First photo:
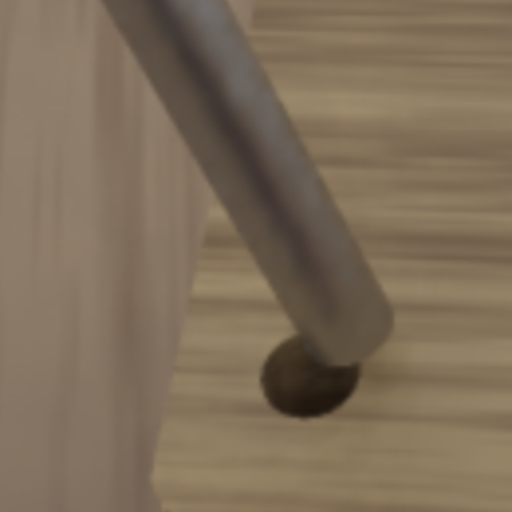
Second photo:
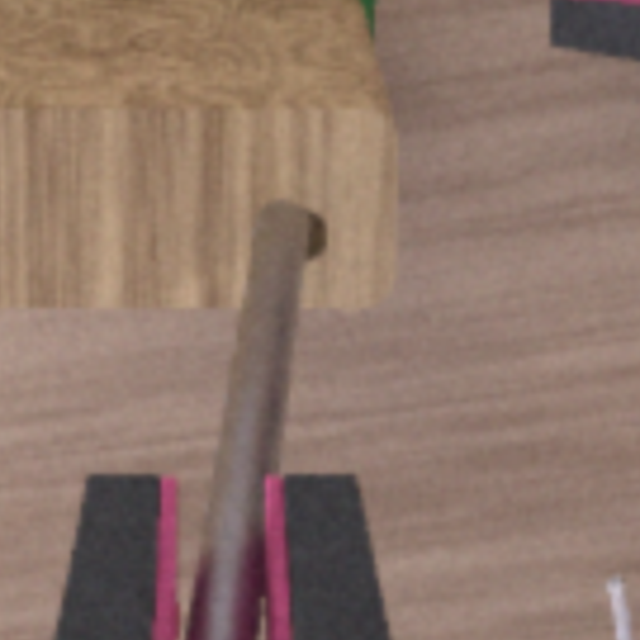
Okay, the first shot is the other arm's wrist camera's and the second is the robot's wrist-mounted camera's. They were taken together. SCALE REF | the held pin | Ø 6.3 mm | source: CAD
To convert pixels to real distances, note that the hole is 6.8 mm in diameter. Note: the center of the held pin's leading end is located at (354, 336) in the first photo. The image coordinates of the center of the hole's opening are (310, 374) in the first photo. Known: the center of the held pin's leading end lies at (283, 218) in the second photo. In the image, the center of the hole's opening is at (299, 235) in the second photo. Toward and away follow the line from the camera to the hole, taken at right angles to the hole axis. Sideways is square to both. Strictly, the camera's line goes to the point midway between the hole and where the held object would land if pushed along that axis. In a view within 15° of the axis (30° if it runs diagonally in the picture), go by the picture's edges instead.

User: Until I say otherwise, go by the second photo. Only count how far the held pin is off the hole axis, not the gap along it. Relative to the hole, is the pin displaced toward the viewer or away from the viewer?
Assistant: Toward the viewer

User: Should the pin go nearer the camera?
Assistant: No

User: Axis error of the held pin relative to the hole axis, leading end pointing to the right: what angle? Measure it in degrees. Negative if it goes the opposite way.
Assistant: 8

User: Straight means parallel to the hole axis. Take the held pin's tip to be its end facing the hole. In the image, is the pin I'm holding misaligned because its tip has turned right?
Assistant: Yes

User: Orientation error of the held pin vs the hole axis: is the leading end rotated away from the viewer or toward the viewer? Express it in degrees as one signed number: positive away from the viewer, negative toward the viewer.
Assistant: -10

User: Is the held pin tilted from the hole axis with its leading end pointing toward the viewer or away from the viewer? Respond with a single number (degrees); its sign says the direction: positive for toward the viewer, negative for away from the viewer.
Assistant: 10

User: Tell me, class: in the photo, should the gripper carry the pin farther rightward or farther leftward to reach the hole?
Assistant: It should carry it farther rightward.

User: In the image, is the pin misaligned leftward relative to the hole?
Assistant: Yes

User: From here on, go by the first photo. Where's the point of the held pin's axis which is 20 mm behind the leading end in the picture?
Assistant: (244, 141)

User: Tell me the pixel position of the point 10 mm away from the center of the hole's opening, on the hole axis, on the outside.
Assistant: (280, 297)

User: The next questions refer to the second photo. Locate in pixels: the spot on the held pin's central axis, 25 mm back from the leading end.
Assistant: (263, 353)

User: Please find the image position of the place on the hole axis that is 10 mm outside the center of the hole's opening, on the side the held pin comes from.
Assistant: (303, 272)

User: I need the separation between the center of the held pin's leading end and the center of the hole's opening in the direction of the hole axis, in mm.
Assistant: 1.9 mm

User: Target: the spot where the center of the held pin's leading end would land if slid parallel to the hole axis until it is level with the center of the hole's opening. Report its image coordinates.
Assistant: (283, 212)

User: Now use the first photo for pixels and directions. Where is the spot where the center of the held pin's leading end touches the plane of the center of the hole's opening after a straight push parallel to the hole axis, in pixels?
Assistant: (358, 349)
